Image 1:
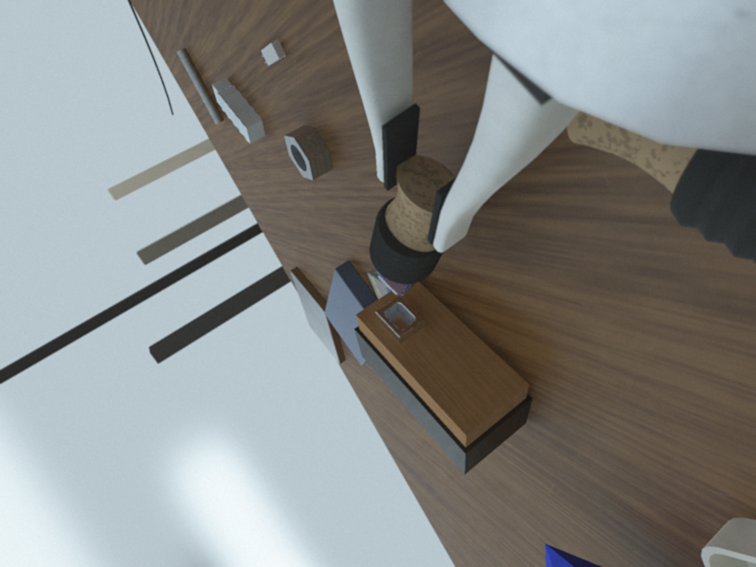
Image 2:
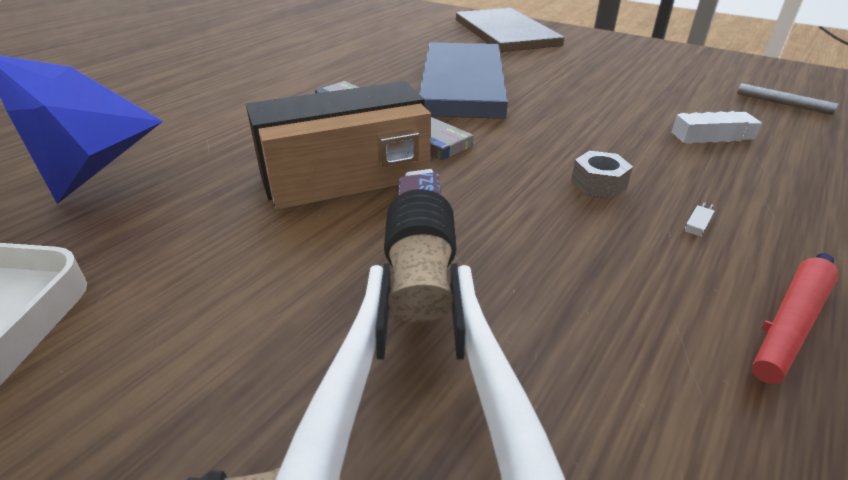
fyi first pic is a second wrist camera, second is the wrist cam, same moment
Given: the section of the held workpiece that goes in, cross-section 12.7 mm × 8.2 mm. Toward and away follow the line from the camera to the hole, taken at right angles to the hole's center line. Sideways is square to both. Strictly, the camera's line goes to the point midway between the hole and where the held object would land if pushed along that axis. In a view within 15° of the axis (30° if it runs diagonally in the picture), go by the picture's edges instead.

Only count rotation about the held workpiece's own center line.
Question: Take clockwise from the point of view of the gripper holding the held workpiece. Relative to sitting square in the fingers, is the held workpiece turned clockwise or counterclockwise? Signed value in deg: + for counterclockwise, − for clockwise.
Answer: 8
